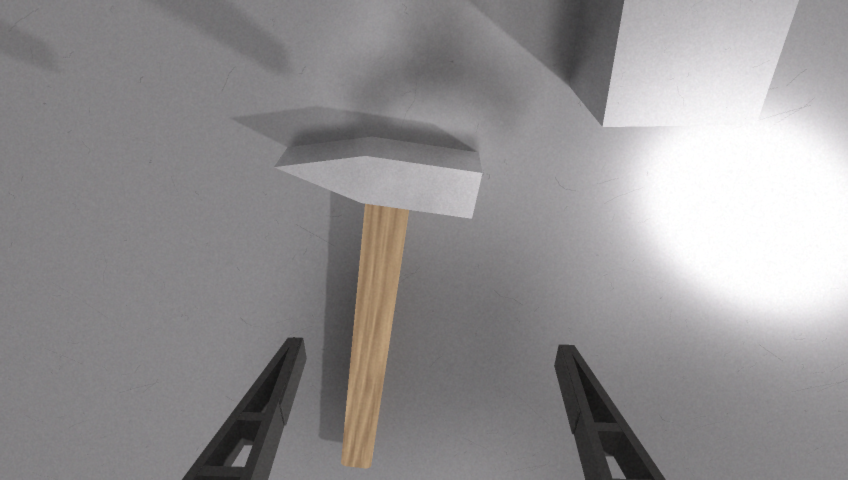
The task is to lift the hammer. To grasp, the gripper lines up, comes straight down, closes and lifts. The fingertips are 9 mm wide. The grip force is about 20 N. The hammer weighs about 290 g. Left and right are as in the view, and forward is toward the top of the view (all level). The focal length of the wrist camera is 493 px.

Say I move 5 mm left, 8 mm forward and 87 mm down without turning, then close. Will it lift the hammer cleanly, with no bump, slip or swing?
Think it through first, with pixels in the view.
Open fingertips: (336, 194) and (508, 198)
Their height above the table: 12 mm
Way in: clear.
The fingers overlap it by 10 mm from their tips.
Width at the pads: 48 mm
Once gripped, the pads press on it about 10° from head-on.
Weight: about 290 g
Center of mass: (393, 202), 10 mm horizontally from the middle of where it's gripped
The pads can hold that.
Answer: Yes

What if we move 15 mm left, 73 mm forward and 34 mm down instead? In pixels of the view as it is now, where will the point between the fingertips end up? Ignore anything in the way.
(380, 81)

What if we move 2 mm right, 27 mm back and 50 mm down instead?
(436, 311)

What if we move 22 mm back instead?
(429, 400)
